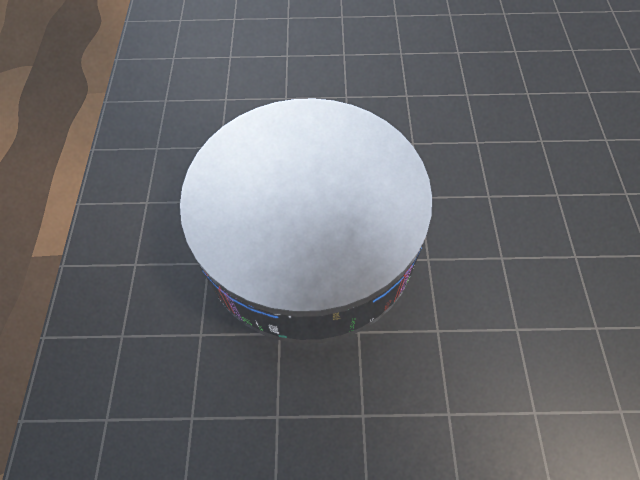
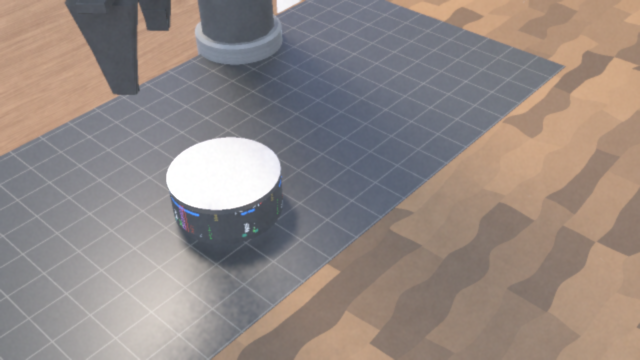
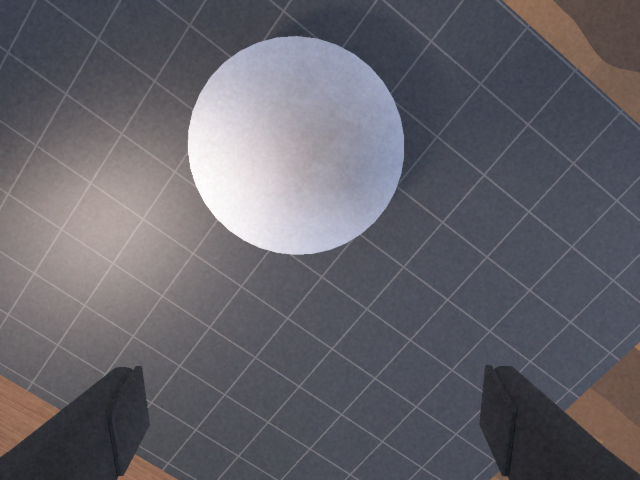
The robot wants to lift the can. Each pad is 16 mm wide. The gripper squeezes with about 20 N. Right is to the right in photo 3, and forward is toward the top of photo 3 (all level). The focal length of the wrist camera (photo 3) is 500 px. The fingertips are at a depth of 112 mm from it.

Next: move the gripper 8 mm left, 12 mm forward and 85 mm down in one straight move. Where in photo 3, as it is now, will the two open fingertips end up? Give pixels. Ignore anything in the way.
[200, 233] and [398, 232]

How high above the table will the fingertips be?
51 mm

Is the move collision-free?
Yes

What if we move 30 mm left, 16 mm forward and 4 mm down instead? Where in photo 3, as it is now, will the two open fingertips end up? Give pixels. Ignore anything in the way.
[11, 320] and [346, 319]

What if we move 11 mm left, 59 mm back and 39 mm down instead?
[171, 477] and [396, 478]

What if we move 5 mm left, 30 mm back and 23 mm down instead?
[168, 436] and [430, 436]

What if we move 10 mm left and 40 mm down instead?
[161, 315] and [409, 313]

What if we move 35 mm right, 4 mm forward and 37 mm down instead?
[308, 308] and [566, 306]

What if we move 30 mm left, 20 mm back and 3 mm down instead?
[35, 459] and [343, 460]
